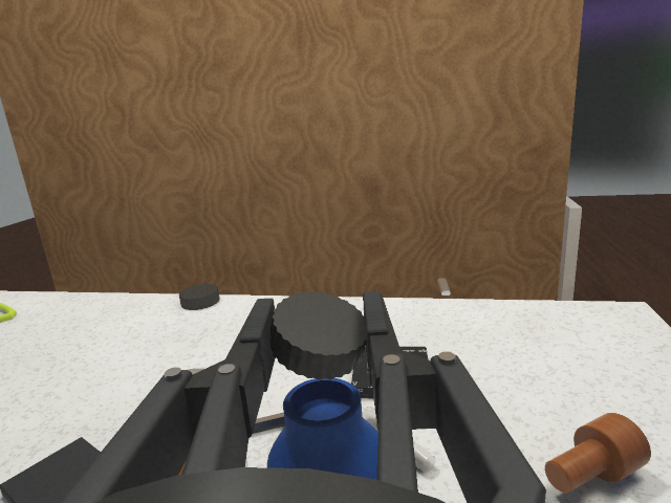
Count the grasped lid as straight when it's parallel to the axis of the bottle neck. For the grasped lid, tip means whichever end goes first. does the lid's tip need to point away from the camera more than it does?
no
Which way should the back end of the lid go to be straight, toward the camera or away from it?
Away from the camera, by 12.9°.
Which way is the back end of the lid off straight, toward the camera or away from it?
Toward the camera, by 12.9°.
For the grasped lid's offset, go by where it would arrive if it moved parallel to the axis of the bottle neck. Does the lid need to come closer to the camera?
No.
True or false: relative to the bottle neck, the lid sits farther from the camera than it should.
False
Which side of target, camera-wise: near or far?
Near.
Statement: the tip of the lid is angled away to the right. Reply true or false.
false
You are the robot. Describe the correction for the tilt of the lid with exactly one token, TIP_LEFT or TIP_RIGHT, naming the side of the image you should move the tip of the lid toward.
TIP_RIGHT
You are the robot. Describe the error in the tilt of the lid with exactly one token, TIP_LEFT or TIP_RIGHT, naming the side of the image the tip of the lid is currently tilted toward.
TIP_LEFT
